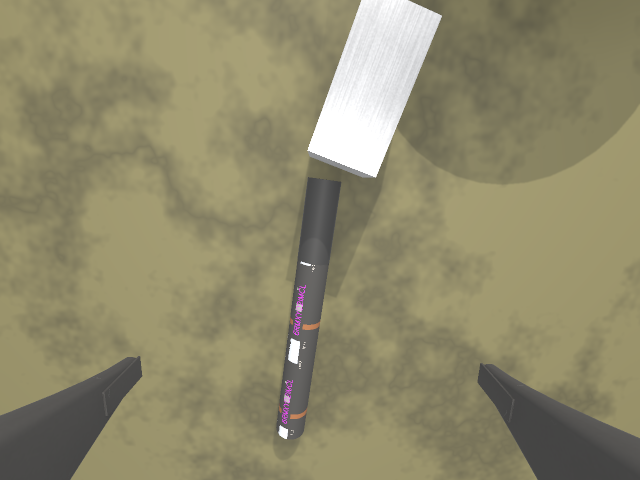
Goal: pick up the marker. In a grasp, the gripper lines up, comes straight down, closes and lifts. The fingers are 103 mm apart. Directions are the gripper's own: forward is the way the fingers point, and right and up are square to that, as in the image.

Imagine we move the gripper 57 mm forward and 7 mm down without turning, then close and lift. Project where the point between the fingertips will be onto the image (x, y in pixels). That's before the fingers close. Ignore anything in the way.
[312, 309]

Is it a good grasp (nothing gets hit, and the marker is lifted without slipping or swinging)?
No

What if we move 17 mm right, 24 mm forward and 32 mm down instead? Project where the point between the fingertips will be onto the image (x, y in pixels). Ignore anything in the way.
[351, 402]

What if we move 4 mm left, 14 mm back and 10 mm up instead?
[295, 369]
